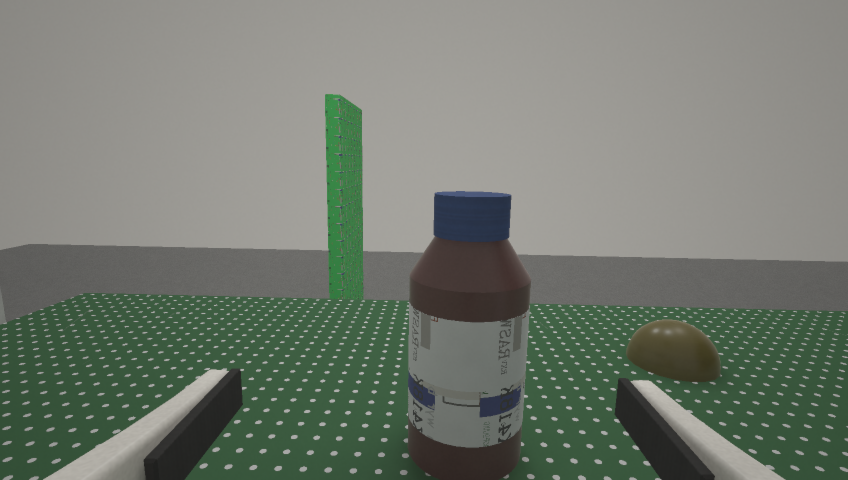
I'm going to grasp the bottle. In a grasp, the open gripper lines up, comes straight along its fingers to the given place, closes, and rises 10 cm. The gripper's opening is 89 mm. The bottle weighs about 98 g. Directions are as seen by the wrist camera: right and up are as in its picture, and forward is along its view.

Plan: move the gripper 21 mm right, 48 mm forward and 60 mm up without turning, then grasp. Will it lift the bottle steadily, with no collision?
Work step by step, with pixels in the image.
Open fingertips: (358, 168) and (613, 172)
Their height above the table: 110 mm
Way in: clear.
Between the pads: nothing. They close 4 mm to the side of it.
Answer: No.

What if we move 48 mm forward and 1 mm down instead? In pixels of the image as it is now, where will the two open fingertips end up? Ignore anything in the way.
(299, 343) and (554, 349)

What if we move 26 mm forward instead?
(279, 356) and (576, 364)

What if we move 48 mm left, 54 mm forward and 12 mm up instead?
(173, 302) and (417, 308)

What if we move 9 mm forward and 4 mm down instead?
(256, 390) and (600, 398)

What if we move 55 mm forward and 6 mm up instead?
(305, 318) and (548, 324)

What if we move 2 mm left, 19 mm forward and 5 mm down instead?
(264, 381) and (578, 390)

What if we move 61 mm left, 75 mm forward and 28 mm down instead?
(171, 392) and (386, 398)

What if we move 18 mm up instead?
(242, 313) and (615, 321)
